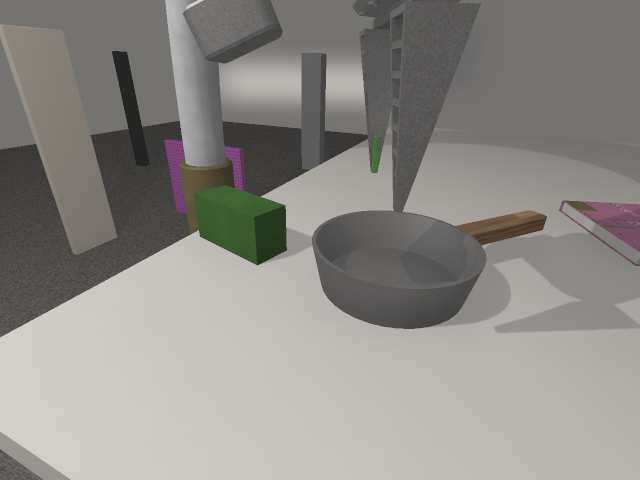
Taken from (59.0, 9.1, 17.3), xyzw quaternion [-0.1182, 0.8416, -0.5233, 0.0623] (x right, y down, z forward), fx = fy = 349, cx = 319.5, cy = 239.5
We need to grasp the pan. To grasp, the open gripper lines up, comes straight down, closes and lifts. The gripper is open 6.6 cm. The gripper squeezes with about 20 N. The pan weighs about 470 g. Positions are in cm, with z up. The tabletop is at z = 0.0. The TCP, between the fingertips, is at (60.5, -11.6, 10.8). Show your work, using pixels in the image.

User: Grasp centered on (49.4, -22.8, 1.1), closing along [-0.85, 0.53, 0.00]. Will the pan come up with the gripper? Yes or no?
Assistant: Open fingertips: (471, 251) and (544, 278)
Their height above the table: 1.1 cm
Way in: a finger hits the pan at (476, 226).
Answer: No
